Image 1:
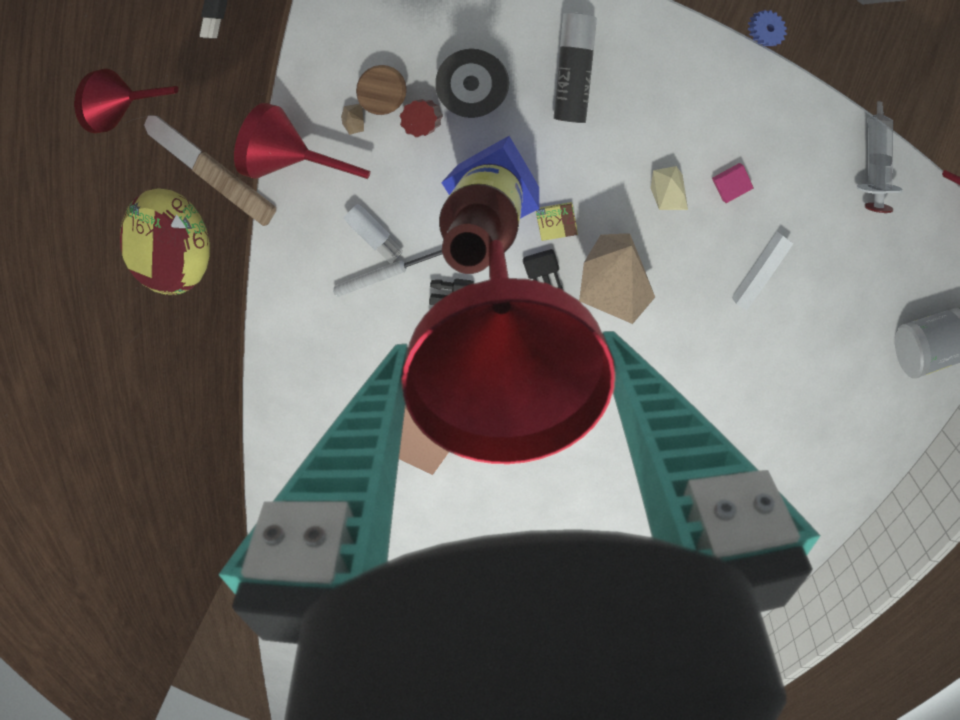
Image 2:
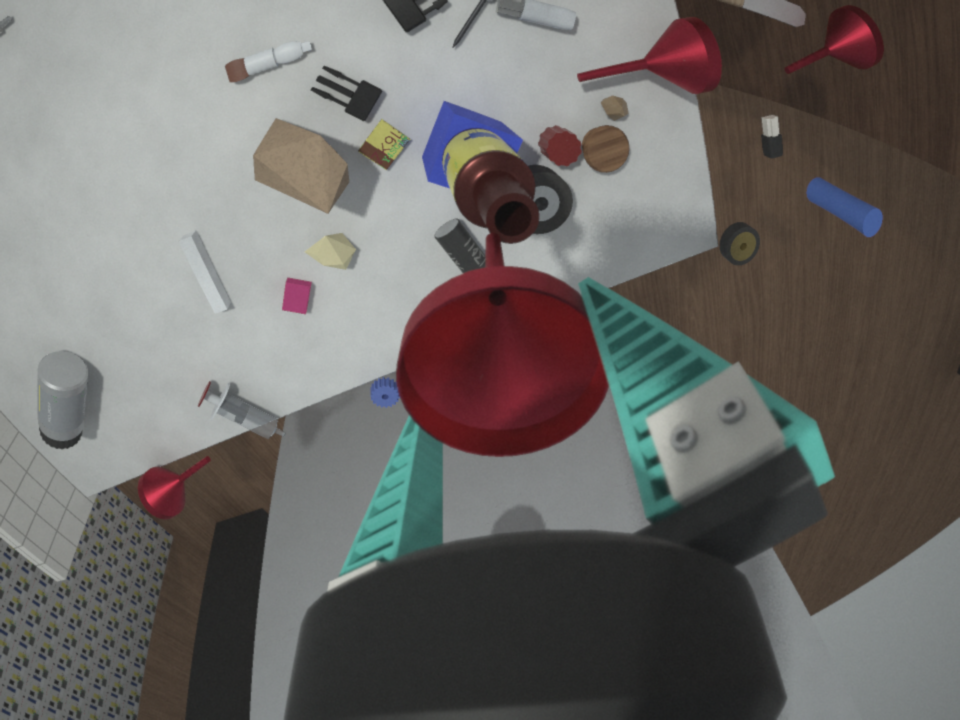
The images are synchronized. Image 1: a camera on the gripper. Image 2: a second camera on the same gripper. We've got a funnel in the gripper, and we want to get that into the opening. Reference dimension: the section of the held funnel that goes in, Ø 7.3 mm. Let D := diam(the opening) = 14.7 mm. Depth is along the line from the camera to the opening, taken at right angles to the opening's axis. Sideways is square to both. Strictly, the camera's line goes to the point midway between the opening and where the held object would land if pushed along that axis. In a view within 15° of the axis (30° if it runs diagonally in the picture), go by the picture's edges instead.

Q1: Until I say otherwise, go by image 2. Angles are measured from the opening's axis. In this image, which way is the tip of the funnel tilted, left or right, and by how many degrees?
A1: Right, 8 degrees
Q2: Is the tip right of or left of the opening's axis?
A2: left
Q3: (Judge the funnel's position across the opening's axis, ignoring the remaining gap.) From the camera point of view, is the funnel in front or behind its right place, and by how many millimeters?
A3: Behind, 3.5 mm
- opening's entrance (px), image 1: (468, 249)
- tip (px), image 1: (496, 246)
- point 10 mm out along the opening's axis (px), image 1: (464, 258)
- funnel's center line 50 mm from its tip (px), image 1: (502, 312)
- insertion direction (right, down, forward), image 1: [0.11, -0.52, 0.85]
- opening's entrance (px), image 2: (512, 218)
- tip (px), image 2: (492, 239)
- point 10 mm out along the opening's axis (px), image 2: (518, 228)
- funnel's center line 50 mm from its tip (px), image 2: (498, 303)
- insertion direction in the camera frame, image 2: [-0.16, -0.58, 0.80]
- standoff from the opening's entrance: 0.6 mm
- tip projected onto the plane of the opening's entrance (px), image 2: (492, 238)
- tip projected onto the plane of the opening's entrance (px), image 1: (496, 246)
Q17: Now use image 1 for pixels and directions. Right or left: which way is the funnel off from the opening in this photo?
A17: It's off to the right.
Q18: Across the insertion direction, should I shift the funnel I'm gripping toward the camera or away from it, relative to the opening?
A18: I should shift it away from the camera.
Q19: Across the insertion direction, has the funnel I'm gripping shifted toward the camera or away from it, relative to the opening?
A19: It has shifted toward the camera.
